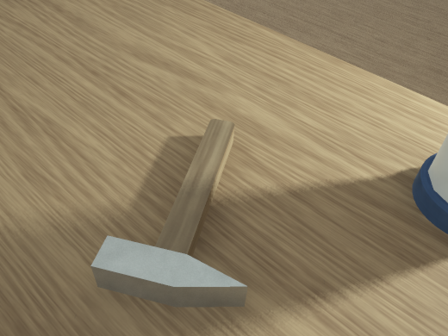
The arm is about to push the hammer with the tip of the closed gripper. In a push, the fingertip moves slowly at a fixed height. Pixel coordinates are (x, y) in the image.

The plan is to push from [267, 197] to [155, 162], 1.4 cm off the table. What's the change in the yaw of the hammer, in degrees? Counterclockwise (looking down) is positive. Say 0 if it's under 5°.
33
